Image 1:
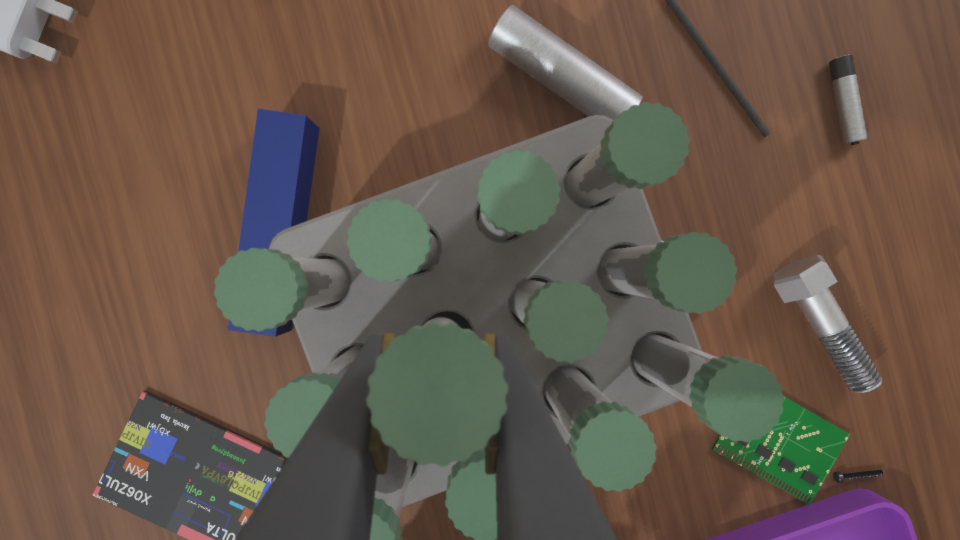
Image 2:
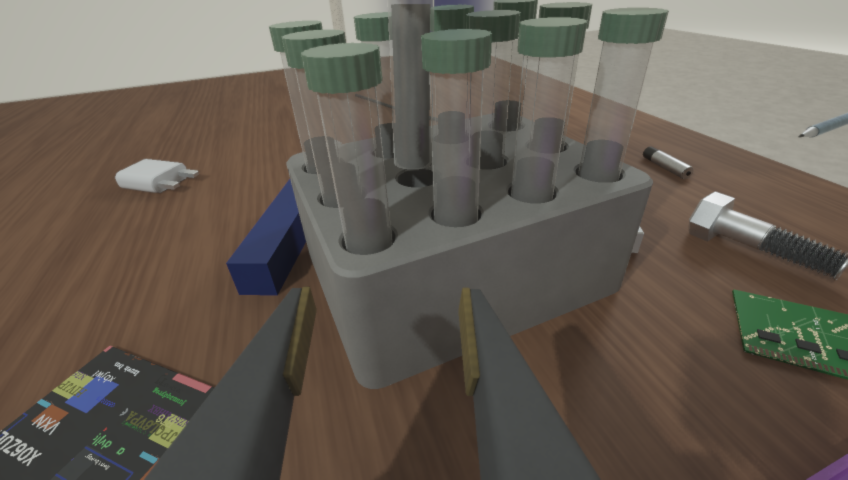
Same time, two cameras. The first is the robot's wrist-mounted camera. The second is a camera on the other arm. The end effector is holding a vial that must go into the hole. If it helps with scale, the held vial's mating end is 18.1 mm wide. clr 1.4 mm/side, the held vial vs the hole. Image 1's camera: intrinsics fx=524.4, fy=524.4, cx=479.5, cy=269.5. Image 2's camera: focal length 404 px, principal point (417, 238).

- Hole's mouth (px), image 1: (447, 337)
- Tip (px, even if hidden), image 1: (440, 340)
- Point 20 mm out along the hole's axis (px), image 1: (445, 345)
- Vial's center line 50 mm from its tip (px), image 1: (440, 353)
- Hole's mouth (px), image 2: (418, 176)
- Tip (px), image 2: (413, 164)
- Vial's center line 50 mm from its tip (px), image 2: (411, 49)
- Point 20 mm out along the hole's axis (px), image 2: (416, 136)
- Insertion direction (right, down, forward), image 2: [0.05, 0.82, 0.57]
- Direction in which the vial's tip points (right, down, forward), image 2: [0.01, 0.86, 0.51]
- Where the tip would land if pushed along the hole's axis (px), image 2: (414, 177)
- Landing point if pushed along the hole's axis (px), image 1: (441, 338)
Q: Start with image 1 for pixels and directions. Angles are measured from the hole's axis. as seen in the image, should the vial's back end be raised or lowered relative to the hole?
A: it should be lowered.
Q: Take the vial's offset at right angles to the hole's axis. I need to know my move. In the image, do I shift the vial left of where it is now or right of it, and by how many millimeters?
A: Right of it, 2 mm
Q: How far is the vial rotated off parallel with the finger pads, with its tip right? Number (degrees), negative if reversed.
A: -3
